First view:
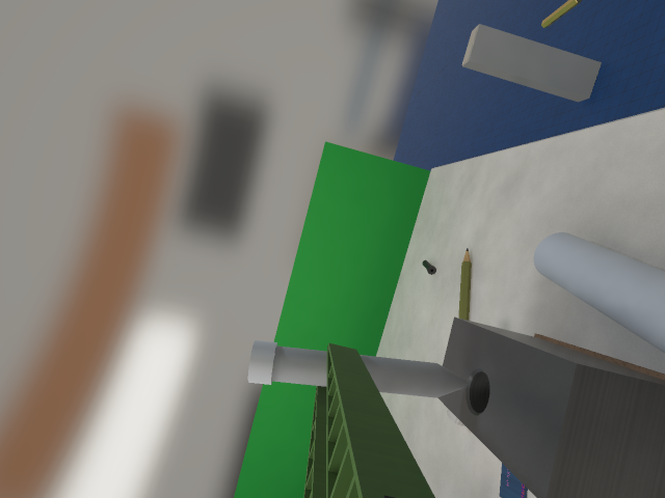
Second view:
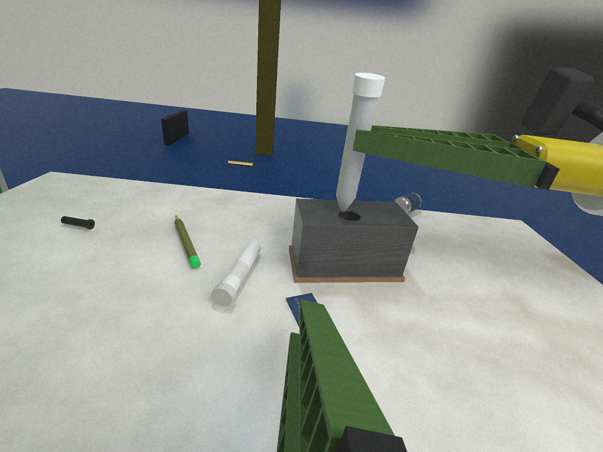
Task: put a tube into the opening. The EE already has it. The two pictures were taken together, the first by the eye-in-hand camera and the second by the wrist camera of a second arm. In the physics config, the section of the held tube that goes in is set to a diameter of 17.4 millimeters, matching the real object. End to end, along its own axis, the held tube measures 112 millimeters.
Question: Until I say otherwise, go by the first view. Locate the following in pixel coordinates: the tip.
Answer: [465, 383]

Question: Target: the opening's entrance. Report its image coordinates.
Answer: [477, 391]

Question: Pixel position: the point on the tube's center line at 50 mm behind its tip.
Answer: [371, 373]

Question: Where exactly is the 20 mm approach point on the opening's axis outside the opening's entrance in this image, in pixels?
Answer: [440, 382]

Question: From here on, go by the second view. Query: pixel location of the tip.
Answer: [342, 210]

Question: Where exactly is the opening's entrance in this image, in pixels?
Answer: [349, 214]

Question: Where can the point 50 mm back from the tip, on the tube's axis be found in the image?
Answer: [353, 159]

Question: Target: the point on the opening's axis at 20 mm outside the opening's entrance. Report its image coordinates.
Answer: [353, 194]

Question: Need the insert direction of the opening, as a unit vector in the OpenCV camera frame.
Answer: [-0.10, 0.87, 0.49]

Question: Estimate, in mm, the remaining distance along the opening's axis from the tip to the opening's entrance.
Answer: 4 mm

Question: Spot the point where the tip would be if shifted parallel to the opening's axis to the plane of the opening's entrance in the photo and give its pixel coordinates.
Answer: [342, 213]

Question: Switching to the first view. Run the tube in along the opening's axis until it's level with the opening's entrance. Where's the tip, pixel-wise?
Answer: [471, 384]

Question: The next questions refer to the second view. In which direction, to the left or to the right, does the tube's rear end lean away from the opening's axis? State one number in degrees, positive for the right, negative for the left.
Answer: 1

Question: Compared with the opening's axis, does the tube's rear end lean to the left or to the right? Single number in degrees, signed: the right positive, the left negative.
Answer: 1

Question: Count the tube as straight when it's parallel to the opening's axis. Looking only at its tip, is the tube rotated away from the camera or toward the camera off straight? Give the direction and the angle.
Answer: Away from the camera, 8°

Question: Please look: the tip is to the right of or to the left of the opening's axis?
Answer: left

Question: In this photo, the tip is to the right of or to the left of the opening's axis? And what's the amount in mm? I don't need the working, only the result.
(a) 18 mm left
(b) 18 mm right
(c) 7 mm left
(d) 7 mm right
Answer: c

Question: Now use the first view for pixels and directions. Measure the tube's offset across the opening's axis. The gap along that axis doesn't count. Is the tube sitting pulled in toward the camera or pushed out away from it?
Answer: Pushed out away from the camera, 6 mm.

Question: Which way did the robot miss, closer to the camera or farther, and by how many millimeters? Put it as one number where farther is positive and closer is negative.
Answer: +6 mm
